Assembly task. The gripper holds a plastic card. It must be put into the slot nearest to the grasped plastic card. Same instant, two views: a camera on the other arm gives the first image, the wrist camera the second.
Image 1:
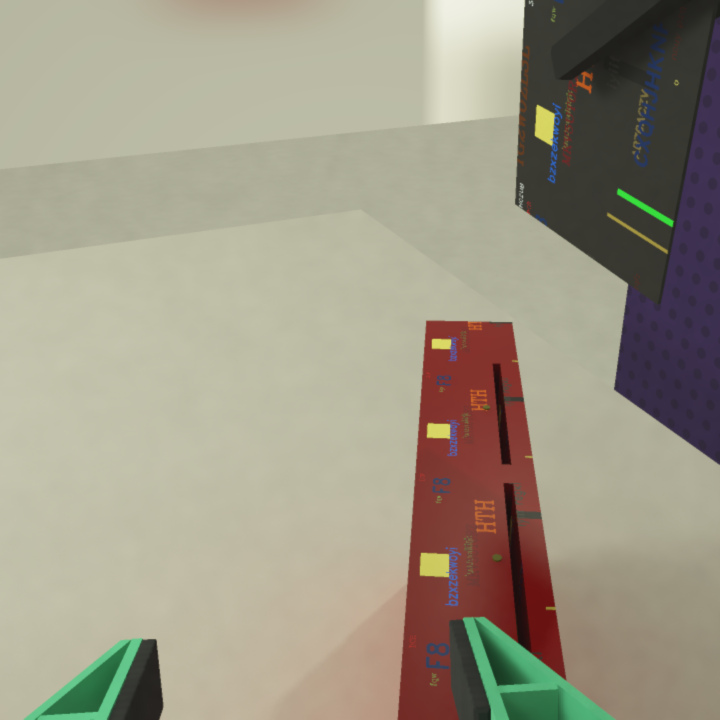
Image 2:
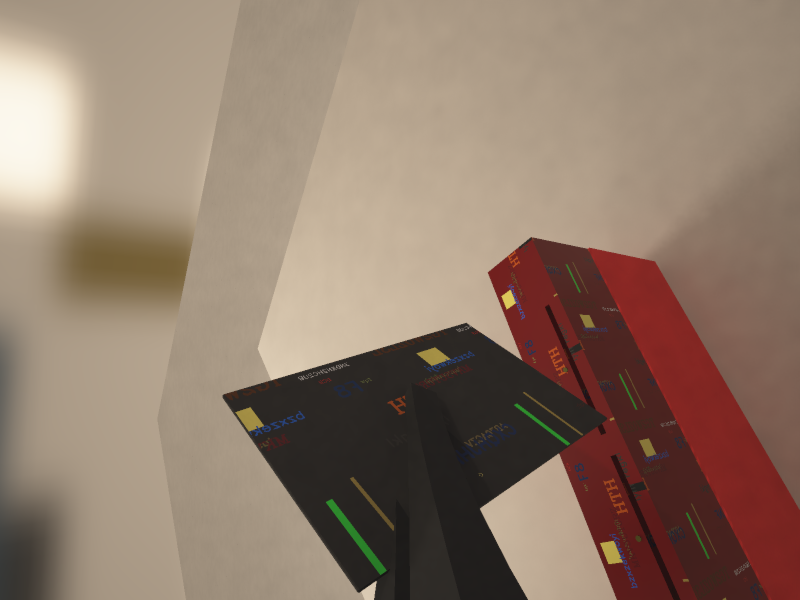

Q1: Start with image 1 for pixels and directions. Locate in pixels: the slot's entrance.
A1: [500, 408]

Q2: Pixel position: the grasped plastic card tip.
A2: [581, 249]

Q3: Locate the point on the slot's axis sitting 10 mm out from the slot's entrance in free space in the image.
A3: [502, 377]

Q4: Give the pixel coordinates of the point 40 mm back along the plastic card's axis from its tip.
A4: [598, 91]

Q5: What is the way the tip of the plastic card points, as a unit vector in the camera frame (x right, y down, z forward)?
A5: [0.08, 0.76, 0.64]

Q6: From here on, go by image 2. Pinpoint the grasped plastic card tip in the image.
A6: [528, 365]

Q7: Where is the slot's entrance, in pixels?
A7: [573, 365]

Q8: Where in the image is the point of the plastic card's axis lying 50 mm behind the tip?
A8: [412, 417]

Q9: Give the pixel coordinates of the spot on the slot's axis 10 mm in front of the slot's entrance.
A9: [558, 366]

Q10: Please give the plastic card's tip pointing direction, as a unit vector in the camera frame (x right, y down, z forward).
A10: [0.75, -0.16, 0.65]

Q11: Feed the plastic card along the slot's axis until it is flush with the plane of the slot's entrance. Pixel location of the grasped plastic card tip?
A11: [614, 362]

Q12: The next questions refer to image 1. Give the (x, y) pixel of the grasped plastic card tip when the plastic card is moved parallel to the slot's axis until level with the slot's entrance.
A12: [563, 421]

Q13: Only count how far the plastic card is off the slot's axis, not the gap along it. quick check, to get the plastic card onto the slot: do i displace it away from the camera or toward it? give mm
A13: away from the camera, 3.8 mm

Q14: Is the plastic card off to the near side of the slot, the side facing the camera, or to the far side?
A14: near

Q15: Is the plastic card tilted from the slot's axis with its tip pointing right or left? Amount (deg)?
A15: 0°

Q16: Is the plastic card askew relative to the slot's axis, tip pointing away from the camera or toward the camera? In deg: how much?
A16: Away, 14°

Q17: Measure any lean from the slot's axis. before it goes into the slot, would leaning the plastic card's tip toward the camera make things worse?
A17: no

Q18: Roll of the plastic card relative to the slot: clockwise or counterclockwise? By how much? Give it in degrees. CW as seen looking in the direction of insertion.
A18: Counterclockwise, 32°

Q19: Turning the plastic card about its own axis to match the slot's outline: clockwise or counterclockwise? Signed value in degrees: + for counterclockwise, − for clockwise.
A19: -32
